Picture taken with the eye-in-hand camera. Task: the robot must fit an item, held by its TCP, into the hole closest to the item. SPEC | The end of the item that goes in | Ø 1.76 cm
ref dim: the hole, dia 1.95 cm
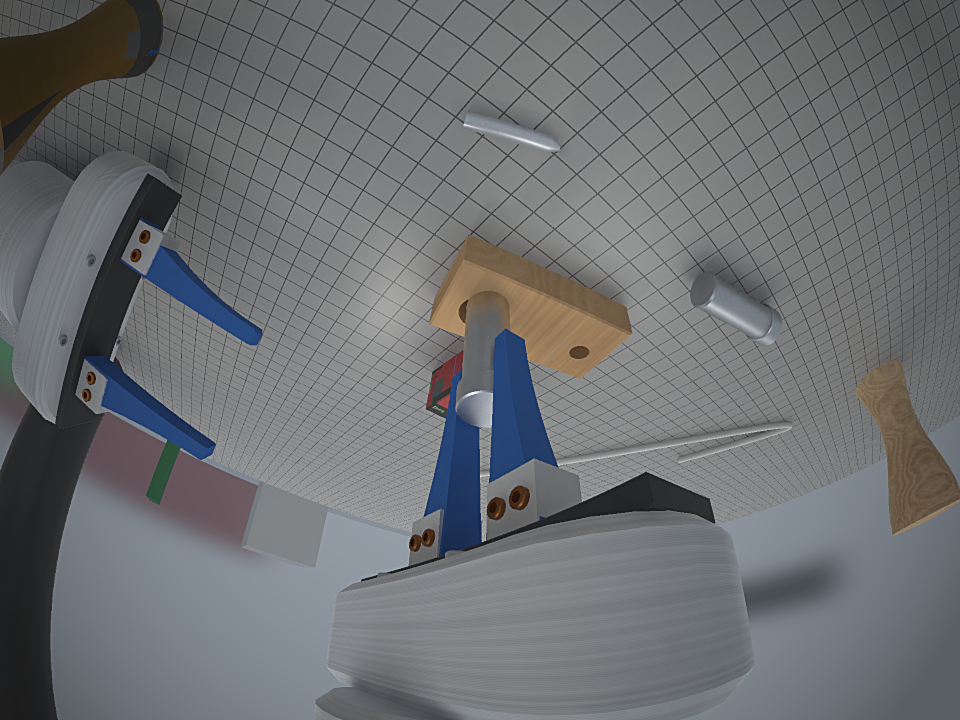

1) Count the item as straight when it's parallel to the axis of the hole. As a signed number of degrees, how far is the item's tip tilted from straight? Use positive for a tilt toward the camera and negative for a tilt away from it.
-5.2°
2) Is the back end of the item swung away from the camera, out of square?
No
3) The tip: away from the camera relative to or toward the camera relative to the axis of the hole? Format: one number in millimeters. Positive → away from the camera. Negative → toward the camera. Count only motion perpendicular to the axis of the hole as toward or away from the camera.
-6
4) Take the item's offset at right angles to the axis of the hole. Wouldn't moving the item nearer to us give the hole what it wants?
No
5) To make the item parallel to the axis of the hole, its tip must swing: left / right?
right
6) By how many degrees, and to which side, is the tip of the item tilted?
3.1° to the left
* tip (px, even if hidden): (488, 306)
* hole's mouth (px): (481, 314)
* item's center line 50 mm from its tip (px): (486, 404)
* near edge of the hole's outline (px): (482, 297)
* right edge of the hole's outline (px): (503, 316)
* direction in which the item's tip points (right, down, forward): [0.02, -0.73, 0.68]
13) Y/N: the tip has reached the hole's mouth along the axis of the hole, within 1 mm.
yes
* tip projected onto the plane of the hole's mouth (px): (488, 304)
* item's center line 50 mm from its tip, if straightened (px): (477, 411)
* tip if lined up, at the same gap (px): (480, 315)
